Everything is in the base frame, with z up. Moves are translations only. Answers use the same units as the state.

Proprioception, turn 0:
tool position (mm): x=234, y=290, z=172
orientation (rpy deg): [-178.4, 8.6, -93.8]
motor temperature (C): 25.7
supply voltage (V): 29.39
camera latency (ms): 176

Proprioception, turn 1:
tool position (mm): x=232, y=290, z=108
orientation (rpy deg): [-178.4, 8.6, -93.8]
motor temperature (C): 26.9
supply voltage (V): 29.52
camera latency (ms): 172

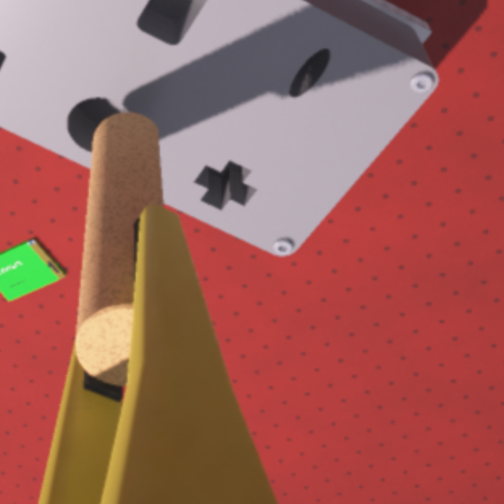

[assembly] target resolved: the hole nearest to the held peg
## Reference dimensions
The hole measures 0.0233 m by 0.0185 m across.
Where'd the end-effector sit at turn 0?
x=234, y=290, z=172
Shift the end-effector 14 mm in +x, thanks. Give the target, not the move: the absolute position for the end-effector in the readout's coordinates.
x=246, y=290, z=108
